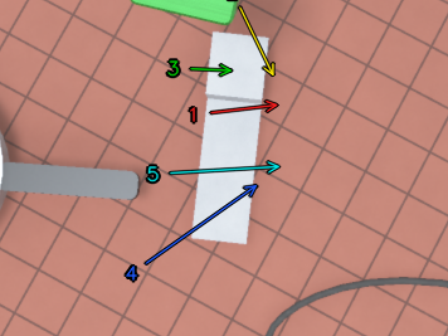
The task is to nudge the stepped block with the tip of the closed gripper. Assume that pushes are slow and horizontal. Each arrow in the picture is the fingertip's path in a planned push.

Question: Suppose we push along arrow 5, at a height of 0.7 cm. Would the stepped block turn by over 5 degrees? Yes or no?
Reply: Yes

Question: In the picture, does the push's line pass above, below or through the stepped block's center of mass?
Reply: Below it

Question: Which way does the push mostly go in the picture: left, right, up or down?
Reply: right

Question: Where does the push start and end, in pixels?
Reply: From (170, 173) to (278, 166)
